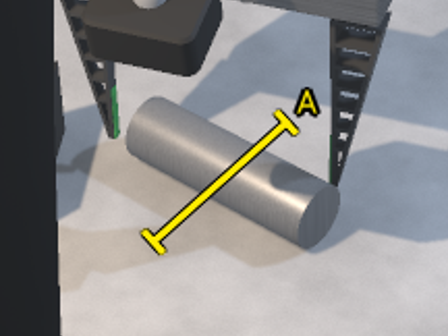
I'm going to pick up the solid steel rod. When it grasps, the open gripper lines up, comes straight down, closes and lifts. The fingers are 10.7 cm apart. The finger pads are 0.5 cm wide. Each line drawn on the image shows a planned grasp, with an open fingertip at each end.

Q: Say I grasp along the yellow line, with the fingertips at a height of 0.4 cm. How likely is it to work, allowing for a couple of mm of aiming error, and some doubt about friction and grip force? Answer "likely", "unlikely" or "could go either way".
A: likely
